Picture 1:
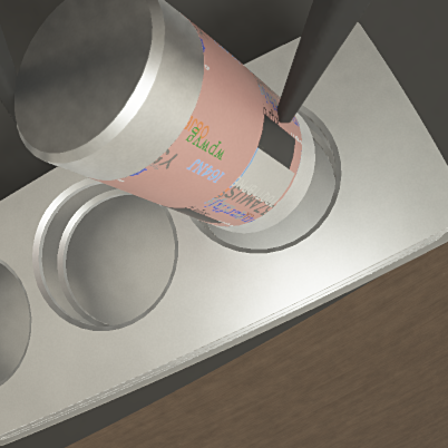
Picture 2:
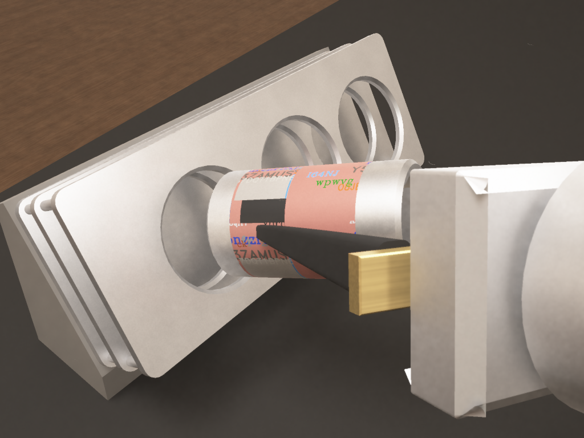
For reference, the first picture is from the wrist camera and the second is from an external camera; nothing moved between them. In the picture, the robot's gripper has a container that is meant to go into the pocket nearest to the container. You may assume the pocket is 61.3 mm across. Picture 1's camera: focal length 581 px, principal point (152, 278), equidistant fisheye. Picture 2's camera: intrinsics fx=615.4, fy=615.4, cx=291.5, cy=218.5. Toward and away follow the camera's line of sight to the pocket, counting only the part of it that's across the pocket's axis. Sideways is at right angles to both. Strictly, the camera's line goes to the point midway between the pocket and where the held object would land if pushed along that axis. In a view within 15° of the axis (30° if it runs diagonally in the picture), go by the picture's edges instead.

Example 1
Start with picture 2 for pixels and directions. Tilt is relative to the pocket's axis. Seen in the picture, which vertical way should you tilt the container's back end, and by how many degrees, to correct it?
Up, 3.7°
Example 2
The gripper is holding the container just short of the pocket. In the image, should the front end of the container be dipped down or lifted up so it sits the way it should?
down
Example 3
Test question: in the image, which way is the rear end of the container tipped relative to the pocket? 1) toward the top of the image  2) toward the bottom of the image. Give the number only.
2
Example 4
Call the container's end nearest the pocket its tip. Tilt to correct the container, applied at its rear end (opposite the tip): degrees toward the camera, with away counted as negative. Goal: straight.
20.0°
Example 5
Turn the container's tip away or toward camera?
away
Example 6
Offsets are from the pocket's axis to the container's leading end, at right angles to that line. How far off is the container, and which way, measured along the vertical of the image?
1.9 mm toward the top
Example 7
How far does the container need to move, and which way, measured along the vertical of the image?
1.9 mm toward the bottom
